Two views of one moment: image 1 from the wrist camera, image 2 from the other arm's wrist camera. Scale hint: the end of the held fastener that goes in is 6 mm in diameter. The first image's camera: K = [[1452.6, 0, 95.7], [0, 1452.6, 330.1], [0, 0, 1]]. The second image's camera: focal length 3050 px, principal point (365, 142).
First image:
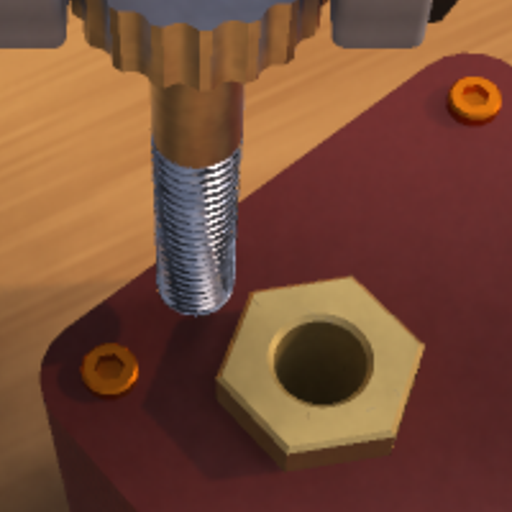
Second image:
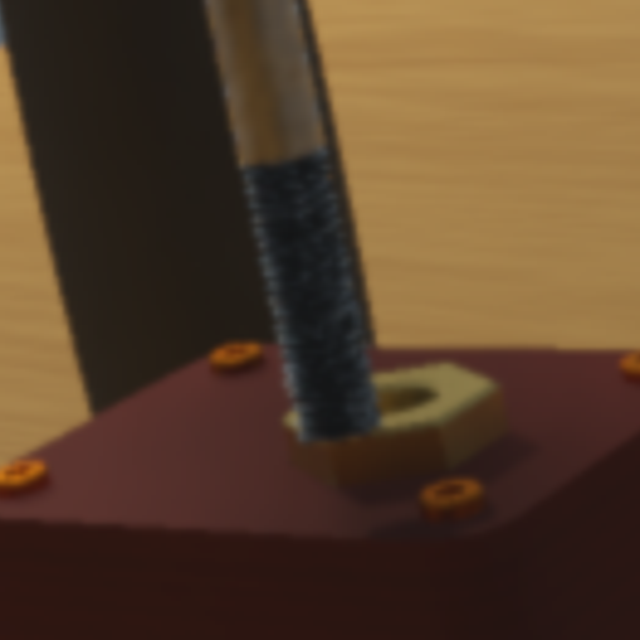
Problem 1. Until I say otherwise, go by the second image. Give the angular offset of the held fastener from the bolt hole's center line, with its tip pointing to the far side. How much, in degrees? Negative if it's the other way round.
-0.7

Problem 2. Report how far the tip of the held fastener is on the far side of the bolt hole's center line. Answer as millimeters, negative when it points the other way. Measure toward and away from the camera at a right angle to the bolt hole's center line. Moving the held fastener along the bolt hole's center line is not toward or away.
-10.3

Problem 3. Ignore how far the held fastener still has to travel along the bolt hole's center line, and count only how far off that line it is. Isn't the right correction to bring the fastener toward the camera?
No
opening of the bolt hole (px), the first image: (320, 359)
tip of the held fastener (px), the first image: (195, 284)
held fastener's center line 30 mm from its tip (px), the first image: (198, 28)
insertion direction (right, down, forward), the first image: [0.07, 0.46, 0.88]
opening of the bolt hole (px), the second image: (390, 398)
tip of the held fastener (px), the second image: (341, 431)
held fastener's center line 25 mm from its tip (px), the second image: (266, 78)
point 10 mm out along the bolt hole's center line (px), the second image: (363, 266)
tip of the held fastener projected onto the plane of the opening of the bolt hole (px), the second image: (345, 452)
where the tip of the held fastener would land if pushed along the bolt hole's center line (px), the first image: (195, 293)
